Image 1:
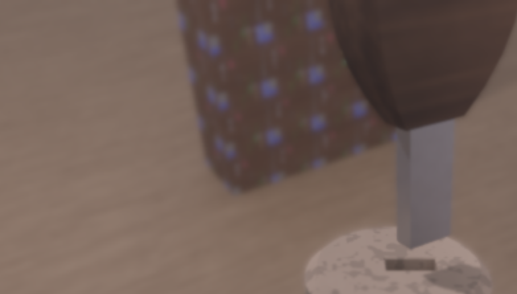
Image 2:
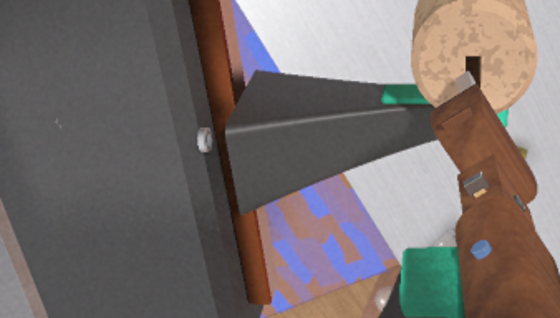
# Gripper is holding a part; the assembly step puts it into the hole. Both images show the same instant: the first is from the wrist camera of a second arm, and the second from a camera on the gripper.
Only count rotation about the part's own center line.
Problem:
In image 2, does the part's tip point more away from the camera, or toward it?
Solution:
away

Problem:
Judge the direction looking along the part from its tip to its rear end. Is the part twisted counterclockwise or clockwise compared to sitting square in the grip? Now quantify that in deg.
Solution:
32° clockwise
